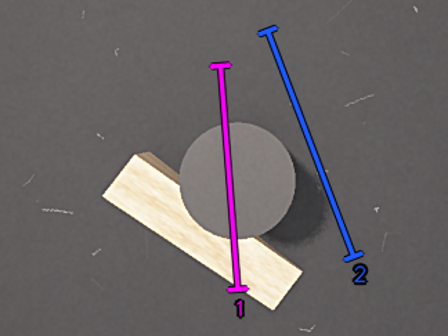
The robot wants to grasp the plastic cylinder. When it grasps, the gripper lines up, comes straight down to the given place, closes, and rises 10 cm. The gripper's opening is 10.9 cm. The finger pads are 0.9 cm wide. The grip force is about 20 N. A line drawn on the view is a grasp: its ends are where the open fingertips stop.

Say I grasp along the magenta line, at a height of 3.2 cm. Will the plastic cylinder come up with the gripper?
Yes
